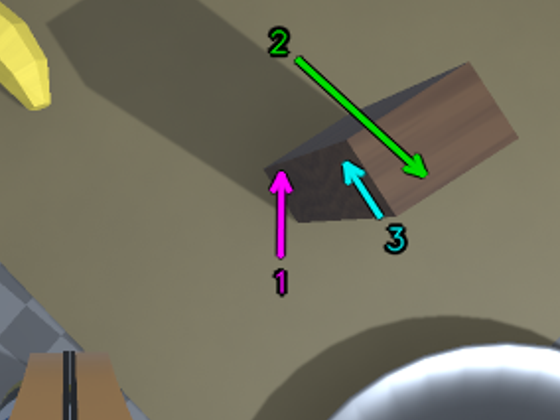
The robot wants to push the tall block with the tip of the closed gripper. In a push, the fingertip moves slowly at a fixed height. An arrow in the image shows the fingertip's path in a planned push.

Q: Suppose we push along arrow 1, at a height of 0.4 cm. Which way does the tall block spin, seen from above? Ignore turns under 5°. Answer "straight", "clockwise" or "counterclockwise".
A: clockwise
